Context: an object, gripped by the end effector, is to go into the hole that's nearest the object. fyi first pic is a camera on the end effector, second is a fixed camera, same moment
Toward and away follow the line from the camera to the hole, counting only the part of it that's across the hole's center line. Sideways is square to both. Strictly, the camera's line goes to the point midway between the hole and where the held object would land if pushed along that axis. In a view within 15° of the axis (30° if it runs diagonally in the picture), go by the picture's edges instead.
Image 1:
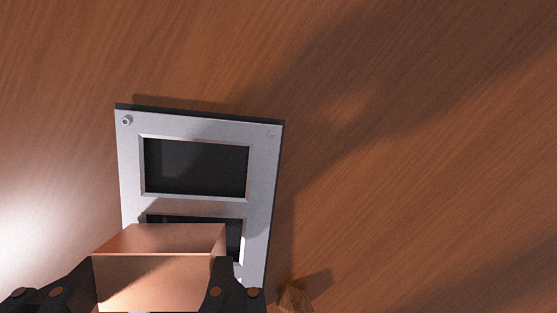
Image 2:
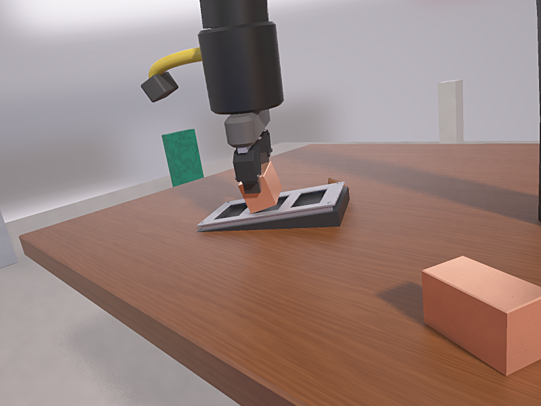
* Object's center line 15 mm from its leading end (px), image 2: [261, 187]
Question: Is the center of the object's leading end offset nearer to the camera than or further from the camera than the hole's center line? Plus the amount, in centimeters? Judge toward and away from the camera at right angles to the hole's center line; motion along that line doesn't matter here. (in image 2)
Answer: Nearer, 0.66 cm
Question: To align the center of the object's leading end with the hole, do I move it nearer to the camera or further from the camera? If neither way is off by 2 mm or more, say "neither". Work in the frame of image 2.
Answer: Further
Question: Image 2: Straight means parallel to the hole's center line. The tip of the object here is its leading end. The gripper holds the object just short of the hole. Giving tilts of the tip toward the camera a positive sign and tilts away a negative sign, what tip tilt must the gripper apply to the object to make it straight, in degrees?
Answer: +4°
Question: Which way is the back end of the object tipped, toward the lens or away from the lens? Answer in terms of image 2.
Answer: Toward the lens
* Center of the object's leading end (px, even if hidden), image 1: [180, 247]
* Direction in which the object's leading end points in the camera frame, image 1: [0.00, -0.18, 0.98]
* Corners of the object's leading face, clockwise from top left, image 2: [259, 195], [281, 187], [276, 205], [251, 213]
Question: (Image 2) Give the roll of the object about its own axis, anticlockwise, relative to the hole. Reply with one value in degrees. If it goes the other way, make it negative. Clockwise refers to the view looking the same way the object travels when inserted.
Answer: 6
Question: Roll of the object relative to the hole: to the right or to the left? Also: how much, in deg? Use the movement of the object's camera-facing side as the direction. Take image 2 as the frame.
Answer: Right, 6°
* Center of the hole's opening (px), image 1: [194, 240]
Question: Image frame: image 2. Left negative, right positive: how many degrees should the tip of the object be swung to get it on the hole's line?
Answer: -10°
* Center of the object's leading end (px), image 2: [267, 199]
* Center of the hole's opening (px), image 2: [270, 203]
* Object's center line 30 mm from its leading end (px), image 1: [156, 279]
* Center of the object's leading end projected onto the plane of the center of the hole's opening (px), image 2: [268, 205]
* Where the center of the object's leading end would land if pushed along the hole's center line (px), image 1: [182, 240]
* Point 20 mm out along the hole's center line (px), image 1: [187, 263]
